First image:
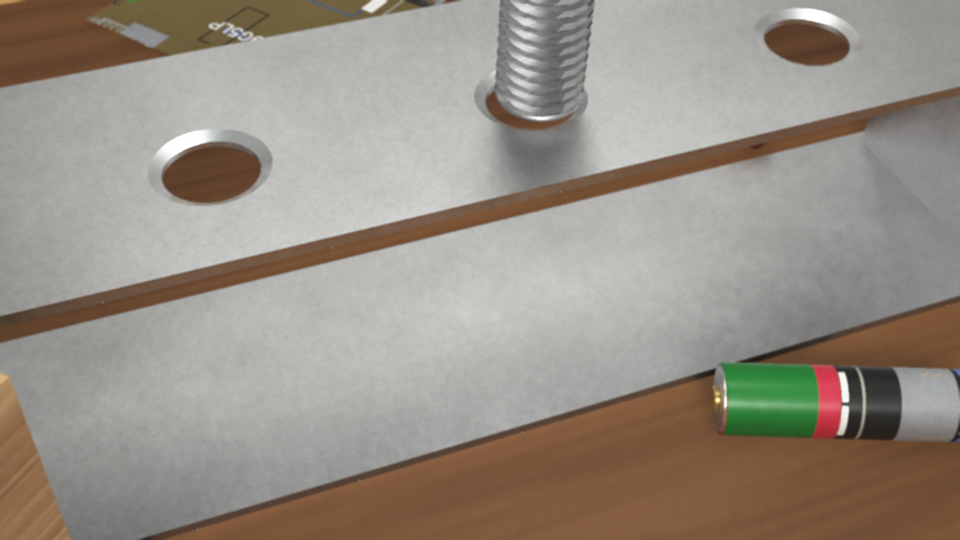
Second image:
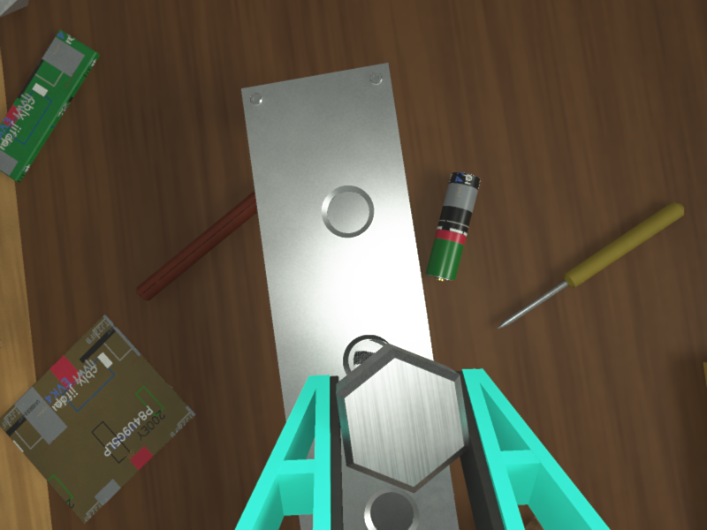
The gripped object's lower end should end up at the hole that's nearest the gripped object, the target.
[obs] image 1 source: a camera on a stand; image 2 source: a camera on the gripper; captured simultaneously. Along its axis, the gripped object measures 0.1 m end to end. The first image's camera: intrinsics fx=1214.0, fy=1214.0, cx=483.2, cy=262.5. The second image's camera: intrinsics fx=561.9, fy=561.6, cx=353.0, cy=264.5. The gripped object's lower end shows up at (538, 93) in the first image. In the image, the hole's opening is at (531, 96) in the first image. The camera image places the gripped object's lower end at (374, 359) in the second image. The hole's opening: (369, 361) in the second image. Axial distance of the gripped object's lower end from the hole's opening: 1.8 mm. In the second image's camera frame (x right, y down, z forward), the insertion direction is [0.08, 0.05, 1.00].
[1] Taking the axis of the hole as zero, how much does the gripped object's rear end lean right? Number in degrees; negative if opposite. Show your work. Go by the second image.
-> Tip at (374, 359)
50 mm back along its center line: (384, 381)
If it were straight, that would be at (365, 381)
The difference has a component of 18.8 px right
At about 3.51 px/mm, that's 18.8 / 3.51 = 5.4 mm
Its rear end leans asin(5.4 / 50) = 6° that way, so its tip points left
So: +6
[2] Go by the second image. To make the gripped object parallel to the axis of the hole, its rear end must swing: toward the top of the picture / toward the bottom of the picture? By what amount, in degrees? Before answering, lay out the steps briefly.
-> Tip at (374, 359)
50 mm back along its center line: (384, 381)
If it were straight, that would be at (365, 381)
The difference has a component of 0.0 px toward the top of the picture
At about 3.54 px/mm, that's 0.0 / 3.54 = 0.0 mm
Its rear end leans asin(0.0 / 50) = 0° that way
So: 0 degrees
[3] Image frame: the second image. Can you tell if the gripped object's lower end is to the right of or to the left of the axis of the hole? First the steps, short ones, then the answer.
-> Tip at (374, 359), hole at (369, 361)
Gap along the axis ≈ 1.8 mm
Pushed straight in, it lands at (374, 359)
Its miss has a component of 4.8 px right
Scale that way ≈ 2.65 px/mm
Offset = 4.8 / 2.65 = 1.8 mm
So: Right
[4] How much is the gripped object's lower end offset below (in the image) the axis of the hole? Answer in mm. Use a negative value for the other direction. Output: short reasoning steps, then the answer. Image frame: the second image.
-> Tip at (374, 359), hole at (369, 361)
Gap along the axis ≈ 1.8 mm
Pushed straight in, it lands at (374, 359)
Its miss has a component of 2.0 px toward the top of the picture
Scale that way ≈ 2.67 px/mm
Offset = 2.0 / 2.67 = 0.7 mm
So: -0.7
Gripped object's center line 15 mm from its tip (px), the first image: (545, 25)
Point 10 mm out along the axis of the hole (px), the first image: (533, 48)
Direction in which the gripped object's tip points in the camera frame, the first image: [-0.04, 0.65, 0.76]
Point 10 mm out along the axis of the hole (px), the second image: (367, 364)
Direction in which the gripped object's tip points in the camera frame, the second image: [-0.02, 0.05, 1.00]
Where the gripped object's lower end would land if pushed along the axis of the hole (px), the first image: (537, 102)
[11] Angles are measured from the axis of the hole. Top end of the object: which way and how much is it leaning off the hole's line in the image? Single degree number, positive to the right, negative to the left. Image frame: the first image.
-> 2°
